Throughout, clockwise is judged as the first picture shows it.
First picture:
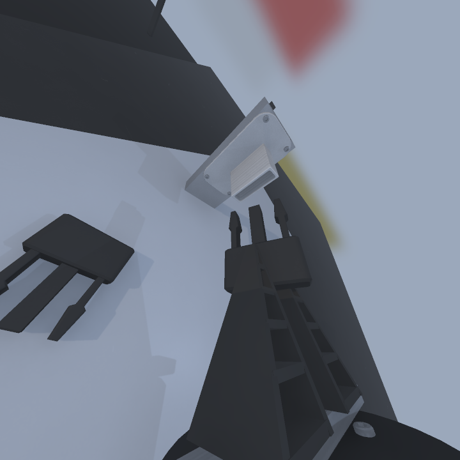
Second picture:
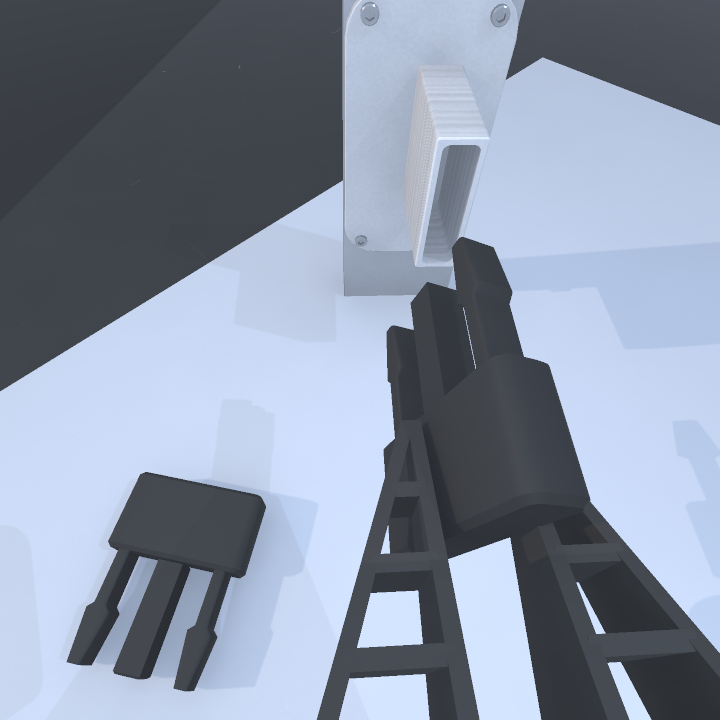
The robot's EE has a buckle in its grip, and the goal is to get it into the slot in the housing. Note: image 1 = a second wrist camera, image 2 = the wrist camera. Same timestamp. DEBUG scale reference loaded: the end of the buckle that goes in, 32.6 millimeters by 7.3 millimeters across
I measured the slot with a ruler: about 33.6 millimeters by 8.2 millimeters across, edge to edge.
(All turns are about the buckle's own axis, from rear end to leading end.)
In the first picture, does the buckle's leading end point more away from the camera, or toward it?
away
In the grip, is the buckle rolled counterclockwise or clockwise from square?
clockwise
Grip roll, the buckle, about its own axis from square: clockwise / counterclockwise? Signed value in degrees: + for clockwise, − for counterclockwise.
+22
